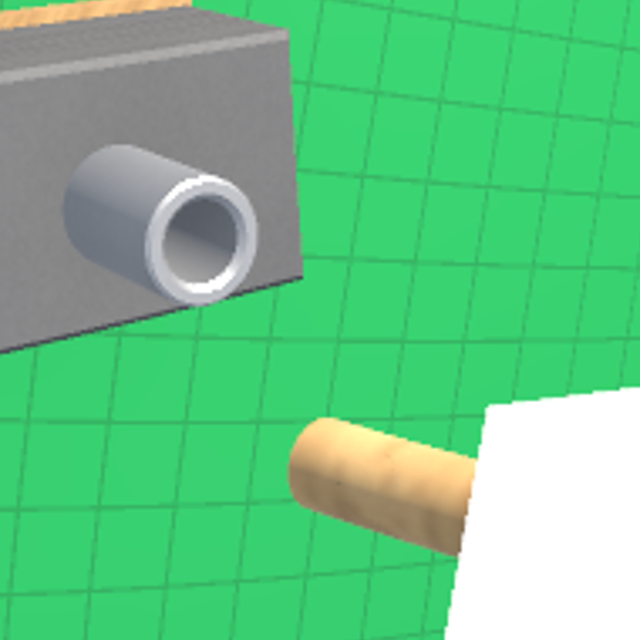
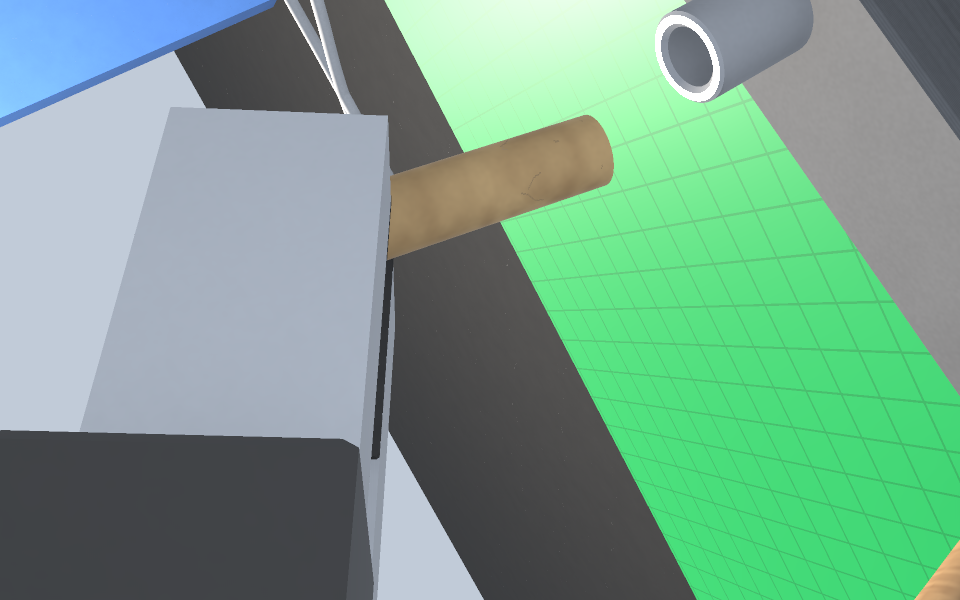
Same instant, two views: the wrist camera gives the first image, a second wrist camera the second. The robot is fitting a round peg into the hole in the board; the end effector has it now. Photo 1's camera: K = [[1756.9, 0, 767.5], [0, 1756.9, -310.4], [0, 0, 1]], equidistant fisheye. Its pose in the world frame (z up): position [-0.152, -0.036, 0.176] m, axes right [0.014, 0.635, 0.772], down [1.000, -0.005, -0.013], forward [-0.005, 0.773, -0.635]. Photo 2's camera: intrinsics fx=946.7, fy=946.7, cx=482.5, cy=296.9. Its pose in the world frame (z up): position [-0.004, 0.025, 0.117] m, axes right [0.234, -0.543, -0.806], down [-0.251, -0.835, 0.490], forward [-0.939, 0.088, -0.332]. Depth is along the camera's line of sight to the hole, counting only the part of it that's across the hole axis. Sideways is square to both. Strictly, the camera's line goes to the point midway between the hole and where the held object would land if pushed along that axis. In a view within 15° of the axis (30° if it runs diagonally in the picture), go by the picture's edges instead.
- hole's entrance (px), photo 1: (204, 243)
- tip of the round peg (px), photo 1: (321, 464)
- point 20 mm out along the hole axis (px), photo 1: (335, 296)
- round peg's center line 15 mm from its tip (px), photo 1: (468, 509)
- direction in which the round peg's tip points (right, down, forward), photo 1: [-0.88, 0.02, 0.48]
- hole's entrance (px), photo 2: (686, 59)
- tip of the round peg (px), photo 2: (594, 150)
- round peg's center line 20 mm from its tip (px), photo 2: (422, 207)
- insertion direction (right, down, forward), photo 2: [0.81, -0.49, 0.33]
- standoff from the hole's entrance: 25.2 mm
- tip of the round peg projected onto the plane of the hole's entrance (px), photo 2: (761, 54)
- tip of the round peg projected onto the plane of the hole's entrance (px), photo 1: (157, 377)
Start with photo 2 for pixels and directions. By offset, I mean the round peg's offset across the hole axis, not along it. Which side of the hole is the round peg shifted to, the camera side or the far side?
The camera side, 12.7 mm.
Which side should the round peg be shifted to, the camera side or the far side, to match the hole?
The far side, 12.7 mm.
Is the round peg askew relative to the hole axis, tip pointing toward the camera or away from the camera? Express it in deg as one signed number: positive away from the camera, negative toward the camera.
-3
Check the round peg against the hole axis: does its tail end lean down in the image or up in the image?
up
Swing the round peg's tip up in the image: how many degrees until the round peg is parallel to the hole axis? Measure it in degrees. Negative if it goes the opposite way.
10
